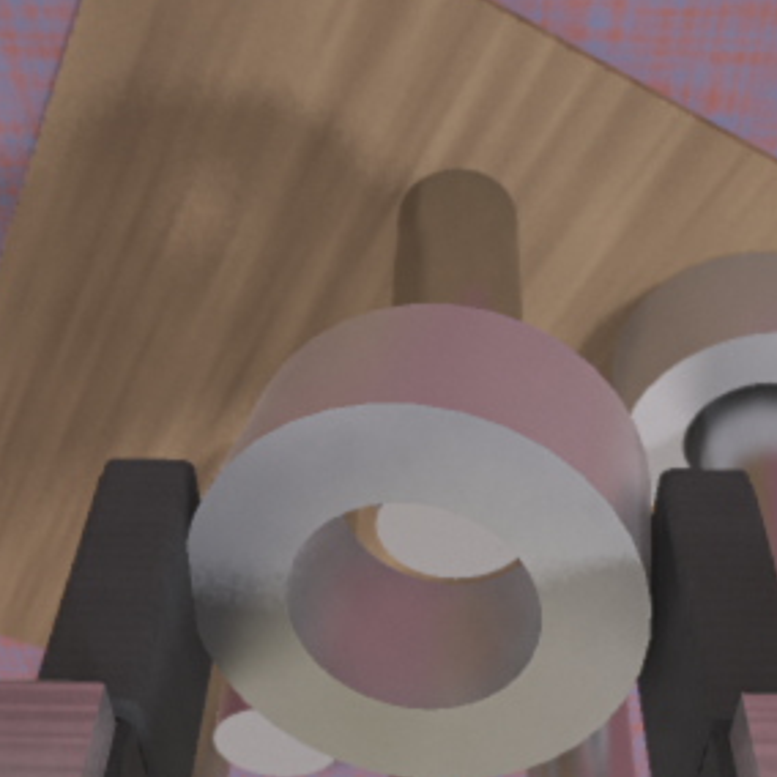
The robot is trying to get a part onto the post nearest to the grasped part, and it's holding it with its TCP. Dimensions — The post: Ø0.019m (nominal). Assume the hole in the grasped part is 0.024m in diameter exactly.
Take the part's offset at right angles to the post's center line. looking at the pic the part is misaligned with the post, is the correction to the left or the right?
to the right
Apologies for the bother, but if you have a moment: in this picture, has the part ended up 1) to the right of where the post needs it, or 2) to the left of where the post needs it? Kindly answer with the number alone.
2
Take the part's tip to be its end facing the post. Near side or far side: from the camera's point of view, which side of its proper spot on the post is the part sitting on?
Near side
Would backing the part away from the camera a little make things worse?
No
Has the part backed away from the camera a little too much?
No
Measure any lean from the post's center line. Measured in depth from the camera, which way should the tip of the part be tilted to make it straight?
Toward the camera
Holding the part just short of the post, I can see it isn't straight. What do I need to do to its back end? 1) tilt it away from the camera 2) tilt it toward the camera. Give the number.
1
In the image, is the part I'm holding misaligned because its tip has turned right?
Yes
